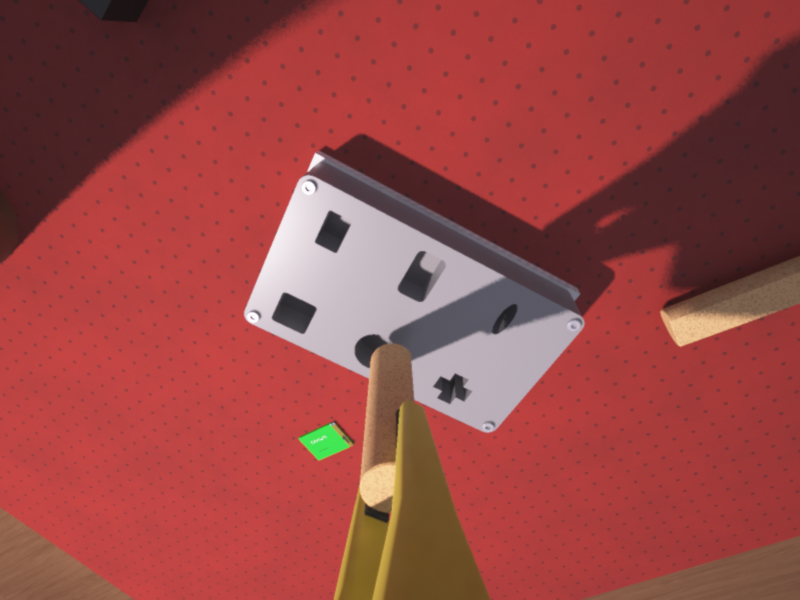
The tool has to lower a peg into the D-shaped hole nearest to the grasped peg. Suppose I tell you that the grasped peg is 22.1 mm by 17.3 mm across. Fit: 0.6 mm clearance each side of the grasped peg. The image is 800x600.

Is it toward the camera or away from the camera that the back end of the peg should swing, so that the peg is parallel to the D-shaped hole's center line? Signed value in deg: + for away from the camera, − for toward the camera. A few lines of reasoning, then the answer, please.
If it were straight, the peg would be seen about 36° from end-on
It's seen about 29° from end-on
Its back end leans 36 - 29 = 7° toward the camera, so its tip points away from the camera
Answer: 7

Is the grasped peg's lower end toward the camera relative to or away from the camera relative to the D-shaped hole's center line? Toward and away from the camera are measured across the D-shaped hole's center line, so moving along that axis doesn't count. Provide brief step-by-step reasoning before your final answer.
Tip at (392, 361), D-shaped hole at (375, 352)
Gap along the axis ≈ 11.5 mm
Pushed straight in, it lands at (394, 349)
Its miss has a component of 6.3 px toward the camera
Scale that way ≈ 1.52 px/mm
Offset = 6.3 / 1.52 = 4.1 mm
Answer: Toward

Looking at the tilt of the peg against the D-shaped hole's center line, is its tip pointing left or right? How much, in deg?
Left, 4 deg

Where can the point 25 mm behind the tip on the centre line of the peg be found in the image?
(392, 387)

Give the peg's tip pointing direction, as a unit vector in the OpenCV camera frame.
[0.00, -0.36, 0.93]
